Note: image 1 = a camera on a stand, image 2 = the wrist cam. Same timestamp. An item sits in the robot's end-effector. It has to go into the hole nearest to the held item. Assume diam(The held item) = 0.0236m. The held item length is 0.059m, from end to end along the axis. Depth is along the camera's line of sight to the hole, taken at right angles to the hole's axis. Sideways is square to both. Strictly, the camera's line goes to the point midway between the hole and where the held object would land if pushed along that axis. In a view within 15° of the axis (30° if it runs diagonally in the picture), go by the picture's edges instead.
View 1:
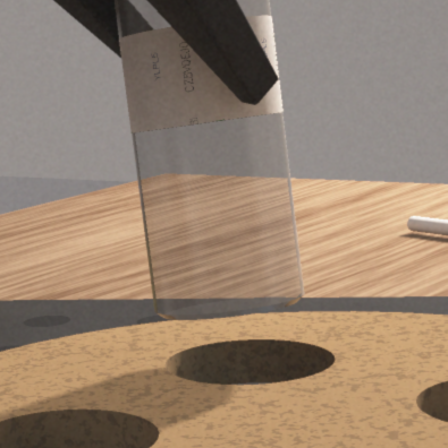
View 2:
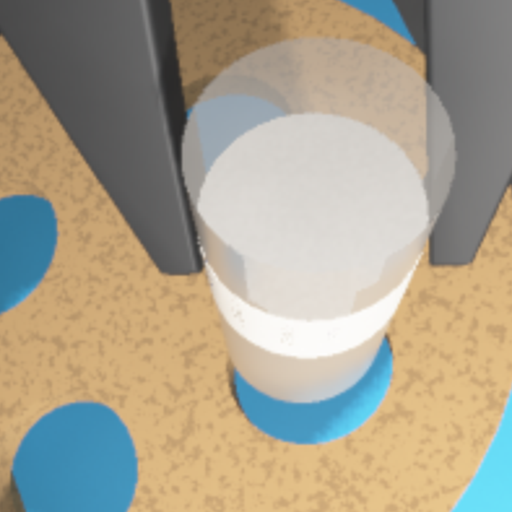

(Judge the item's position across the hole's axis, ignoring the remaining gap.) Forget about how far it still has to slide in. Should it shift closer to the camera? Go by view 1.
No

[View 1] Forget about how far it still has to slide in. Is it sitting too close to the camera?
Yes

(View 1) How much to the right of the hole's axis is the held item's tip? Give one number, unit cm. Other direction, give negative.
-0.3

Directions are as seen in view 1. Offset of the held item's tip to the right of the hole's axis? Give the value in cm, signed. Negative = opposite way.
-0.3

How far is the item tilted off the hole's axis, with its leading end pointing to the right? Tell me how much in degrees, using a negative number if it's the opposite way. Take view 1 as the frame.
+4

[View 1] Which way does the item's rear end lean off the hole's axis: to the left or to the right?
left

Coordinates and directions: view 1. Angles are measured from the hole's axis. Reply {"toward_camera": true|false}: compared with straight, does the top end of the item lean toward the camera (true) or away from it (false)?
{"toward_camera": false}

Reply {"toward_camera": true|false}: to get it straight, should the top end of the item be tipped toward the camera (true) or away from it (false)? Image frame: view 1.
{"toward_camera": true}

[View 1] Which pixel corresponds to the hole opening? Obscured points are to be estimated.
x=249, y=360

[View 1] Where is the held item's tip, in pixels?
x=229, y=308

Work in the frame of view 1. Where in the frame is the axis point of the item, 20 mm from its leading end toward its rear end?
x=214, y=183

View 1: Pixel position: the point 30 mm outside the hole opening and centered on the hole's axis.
x=239, y=176

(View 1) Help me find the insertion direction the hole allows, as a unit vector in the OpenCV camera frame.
[0.09, 0.97, 0.21]

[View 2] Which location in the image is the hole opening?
x=309, y=361

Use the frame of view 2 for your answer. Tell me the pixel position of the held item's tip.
x=302, y=327

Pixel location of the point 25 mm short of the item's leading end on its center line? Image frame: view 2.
x=307, y=273

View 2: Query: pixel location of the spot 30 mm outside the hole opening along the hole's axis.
x=285, y=308

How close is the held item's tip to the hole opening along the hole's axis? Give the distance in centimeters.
0.9 cm

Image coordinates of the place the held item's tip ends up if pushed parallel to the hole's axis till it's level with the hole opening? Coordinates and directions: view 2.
x=308, y=342

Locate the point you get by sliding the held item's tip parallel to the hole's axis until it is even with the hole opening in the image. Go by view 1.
x=232, y=364

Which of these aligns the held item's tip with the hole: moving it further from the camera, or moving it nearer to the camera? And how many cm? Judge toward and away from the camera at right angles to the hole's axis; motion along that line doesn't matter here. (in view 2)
0.3 cm nearer

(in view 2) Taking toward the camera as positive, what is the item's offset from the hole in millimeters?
-3 mm
